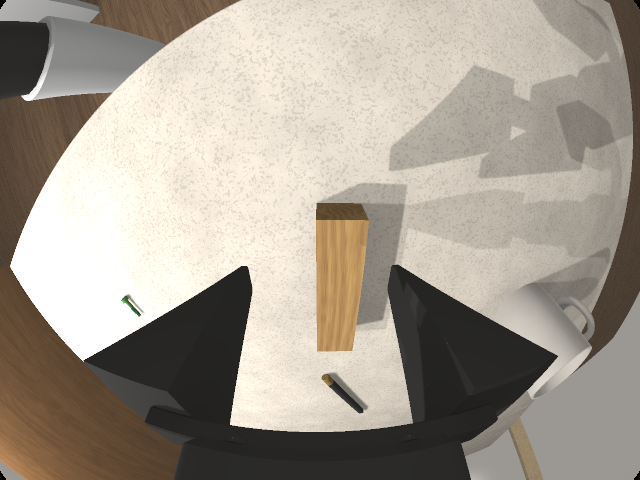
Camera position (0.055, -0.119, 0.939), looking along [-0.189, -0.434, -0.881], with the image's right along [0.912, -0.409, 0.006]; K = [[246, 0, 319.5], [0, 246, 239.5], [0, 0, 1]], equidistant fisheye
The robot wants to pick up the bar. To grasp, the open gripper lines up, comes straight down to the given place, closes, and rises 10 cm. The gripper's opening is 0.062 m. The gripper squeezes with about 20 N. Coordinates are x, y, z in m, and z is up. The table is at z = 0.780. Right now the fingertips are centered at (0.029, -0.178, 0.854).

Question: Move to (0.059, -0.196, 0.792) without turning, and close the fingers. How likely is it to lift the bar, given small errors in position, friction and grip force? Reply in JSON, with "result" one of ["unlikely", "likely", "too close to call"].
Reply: {"result": "unlikely"}

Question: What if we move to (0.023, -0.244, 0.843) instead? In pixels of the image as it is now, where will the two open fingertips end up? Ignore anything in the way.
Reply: (305, 344) and (400, 340)

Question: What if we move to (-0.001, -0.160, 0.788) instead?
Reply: (225, 214) and (313, 212)

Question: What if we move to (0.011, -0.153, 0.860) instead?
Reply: (184, 254) and (333, 255)

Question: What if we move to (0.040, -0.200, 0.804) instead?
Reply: (301, 250) and (396, 249)
